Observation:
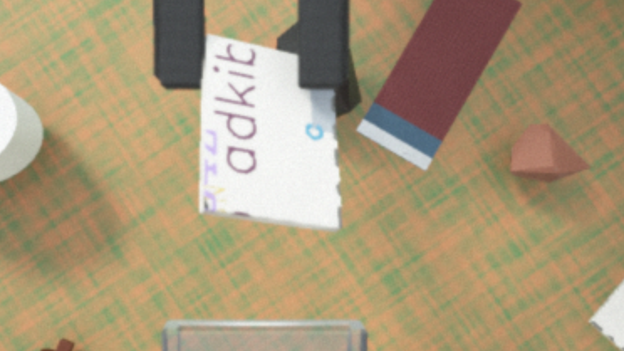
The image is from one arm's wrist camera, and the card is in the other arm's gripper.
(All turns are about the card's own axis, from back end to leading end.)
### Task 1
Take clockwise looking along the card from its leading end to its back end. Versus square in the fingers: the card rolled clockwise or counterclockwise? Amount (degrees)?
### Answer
Clockwise, 22.4°

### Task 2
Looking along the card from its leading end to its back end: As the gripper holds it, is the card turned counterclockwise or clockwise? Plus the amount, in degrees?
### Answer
Clockwise, 22.4°

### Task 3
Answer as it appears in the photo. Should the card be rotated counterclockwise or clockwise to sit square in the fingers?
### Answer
Counterclockwise
